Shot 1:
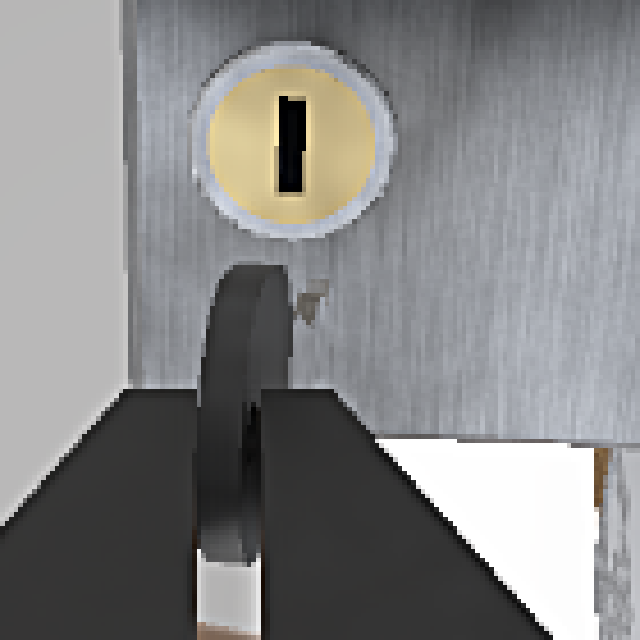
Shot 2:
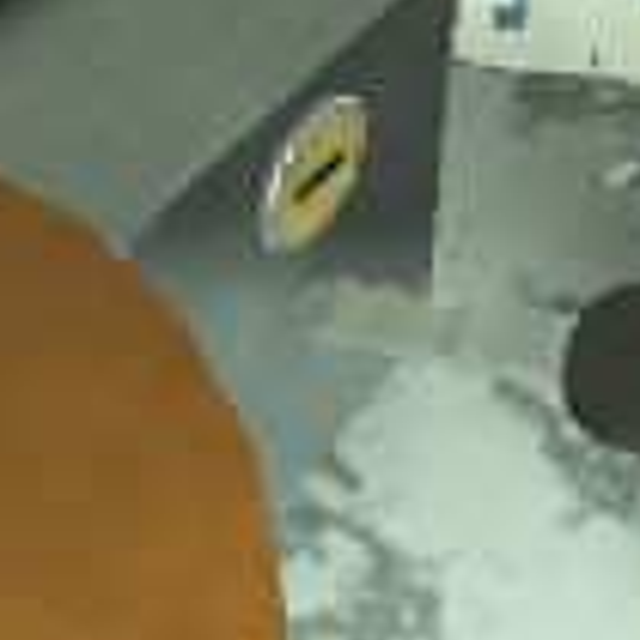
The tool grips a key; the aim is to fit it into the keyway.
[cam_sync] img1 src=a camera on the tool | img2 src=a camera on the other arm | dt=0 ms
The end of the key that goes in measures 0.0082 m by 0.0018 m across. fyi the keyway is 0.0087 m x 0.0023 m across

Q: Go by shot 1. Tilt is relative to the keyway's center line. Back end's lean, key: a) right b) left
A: b
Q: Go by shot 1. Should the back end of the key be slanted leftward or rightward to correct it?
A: It should be slanted rightward.
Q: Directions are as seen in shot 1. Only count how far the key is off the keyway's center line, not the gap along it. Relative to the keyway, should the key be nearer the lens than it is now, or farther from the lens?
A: Nearer
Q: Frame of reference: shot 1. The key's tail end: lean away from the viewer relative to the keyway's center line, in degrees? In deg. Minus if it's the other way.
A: -14
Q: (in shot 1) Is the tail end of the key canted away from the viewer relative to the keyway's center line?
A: no
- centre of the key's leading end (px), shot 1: x=322, y=315
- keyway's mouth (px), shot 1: x=291, y=146
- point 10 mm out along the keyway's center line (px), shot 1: x=285, y=190
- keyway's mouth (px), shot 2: x=319, y=176
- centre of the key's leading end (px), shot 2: x=305, y=299
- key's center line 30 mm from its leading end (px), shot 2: x=604, y=356
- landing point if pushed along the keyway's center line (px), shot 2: x=247, y=269
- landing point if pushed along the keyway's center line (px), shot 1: x=325, y=280
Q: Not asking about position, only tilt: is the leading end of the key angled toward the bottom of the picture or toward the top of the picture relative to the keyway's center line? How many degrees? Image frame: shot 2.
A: down, 16°
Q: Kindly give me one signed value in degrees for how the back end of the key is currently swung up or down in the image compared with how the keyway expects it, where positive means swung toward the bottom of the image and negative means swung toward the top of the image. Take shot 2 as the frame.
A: -16°
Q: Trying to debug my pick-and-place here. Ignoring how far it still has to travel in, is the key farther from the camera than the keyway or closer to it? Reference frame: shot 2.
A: Closer
